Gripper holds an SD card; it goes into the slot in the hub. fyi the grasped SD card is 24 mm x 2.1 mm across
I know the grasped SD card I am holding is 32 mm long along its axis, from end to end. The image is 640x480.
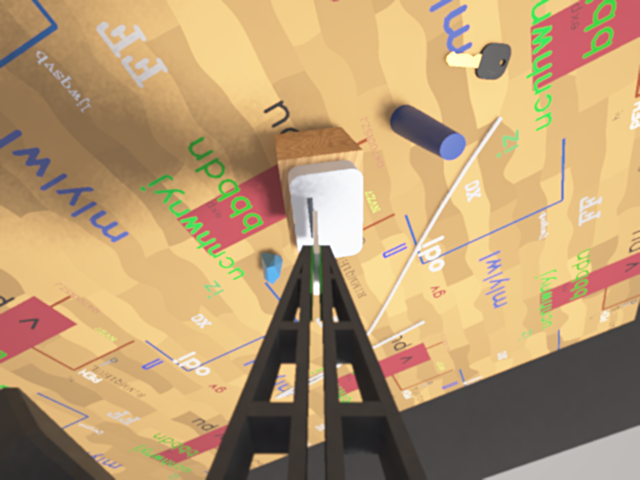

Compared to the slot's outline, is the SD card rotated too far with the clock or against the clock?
with
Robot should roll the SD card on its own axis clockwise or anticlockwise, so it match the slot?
anticlockwise
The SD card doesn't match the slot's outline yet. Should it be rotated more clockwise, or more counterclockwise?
It should be rotated more counterclockwise.
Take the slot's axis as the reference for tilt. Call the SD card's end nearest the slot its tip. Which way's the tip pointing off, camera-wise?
Toward the camera.
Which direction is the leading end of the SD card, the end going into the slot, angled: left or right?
right
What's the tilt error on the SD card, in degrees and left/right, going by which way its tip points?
8° right
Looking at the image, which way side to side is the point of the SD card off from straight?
Right
